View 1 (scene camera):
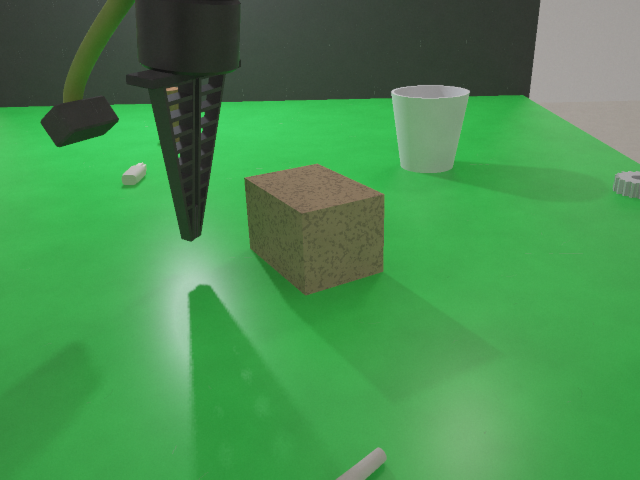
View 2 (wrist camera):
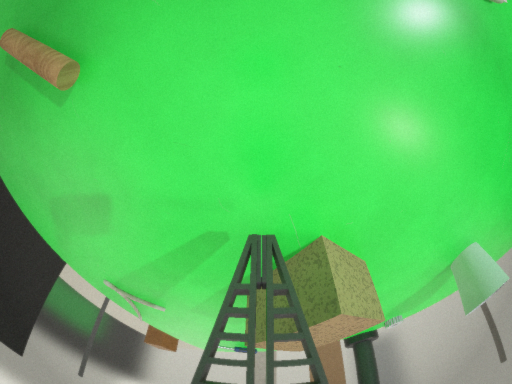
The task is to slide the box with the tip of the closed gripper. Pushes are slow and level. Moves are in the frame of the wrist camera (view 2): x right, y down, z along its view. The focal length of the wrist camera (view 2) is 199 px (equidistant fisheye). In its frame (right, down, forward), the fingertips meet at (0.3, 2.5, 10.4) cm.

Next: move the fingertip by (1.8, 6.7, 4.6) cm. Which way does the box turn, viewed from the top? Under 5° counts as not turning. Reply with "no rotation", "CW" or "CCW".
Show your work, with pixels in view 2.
The push goes from (261, 239) to (280, 301).
In view 2, it goes mostly down.
The center of mass is at (310, 306). Projected to the push's height, it's at (309, 300).
The push's line passes left of the center of mass.
Pushing down, left of the center of mass, turns it counterclockwise.
Answer: CCW

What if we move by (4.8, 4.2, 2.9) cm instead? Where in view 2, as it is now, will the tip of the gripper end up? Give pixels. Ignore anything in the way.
(324, 281)

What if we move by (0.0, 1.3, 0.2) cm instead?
(261, 260)

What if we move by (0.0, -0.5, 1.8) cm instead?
(261, 224)

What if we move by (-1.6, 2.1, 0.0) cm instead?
(233, 274)

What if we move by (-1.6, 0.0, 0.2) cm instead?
(232, 238)

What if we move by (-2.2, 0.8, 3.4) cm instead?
(229, 238)

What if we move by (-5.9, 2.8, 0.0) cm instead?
(164, 278)
